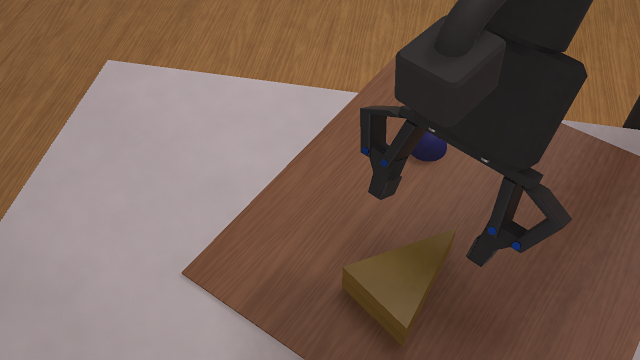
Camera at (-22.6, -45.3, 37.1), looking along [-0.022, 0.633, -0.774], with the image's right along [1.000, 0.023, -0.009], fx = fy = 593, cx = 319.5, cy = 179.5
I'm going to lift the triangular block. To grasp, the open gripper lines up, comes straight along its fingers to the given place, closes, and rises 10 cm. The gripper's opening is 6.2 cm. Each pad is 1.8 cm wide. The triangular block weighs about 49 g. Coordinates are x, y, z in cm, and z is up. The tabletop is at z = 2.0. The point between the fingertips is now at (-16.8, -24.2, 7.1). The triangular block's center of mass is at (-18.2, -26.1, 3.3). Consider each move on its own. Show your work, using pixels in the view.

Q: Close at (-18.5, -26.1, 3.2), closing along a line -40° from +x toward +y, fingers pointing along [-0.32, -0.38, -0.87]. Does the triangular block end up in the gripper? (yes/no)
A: Open fingertips: (358, 256) and (435, 313)
Their height above the table: 1.2 cm
Way in: clear.
The fingers overlap it by 2.1 cm from their tips.
Width at the pads: 4.4 cm
Once gripped, the pads press on it about 20° from head-on.
Weight: about 49 g
Center of mass: (401, 282)
The pads can hold that.
Answer: yes

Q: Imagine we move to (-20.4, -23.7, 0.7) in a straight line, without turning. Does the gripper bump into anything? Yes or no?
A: Path of the gripper's tip: (427, 224) to (362, 270)
Height above the table: 5.1 cm to -1.3 cm
After 3.4 cm, a finger hits the triangular block at (431, 277).
Answer: Yes

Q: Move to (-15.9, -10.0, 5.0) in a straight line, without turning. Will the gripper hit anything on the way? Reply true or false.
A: Path of the gripper's tip: (427, 224) to (419, 92)
Height above the table: 5.1 cm to 3.0 cm
Nothing is in the way.
Answer: false

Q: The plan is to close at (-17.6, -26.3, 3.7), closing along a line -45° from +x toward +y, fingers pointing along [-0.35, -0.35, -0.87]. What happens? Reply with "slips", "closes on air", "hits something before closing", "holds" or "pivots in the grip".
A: Open fingertips: (375, 253) and (449, 315)
Their height above the table: 1.7 cm
Way in: clear.
The fingers overlap it by 1.5 cm from their tips.
Width at the pads: 4.0 cm
Once gripped, the pads press on it about 20° from head-on.
Weight: about 49 g
Center of mass: (401, 282)
The pads can hold that.
Answer: holds

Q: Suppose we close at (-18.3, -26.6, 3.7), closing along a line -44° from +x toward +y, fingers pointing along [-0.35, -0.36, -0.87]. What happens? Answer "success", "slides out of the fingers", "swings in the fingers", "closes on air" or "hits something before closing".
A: Open fingertips: (363, 256) and (438, 318)
Their height above the table: 1.7 cm
Way in: clear.
The fingers overlap it by 1.5 cm from their tips.
Width at the pads: 4.5 cm
Once gripped, the pads press on it about 20° from head-on.
Weight: about 49 g
Center of mass: (401, 282)
The pads can hold that.
Answer: success
